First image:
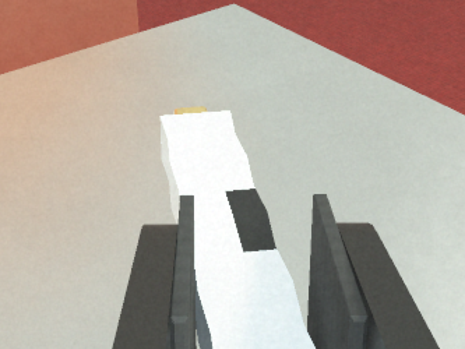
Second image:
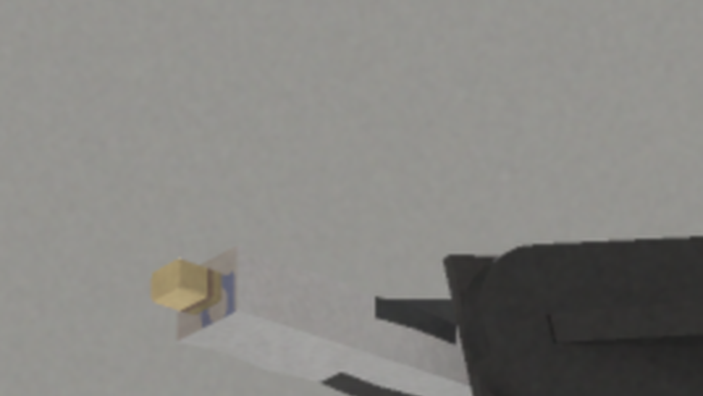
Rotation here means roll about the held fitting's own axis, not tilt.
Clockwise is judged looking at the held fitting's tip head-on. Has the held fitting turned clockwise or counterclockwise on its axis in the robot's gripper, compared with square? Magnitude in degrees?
counterclockwise, 1 degree
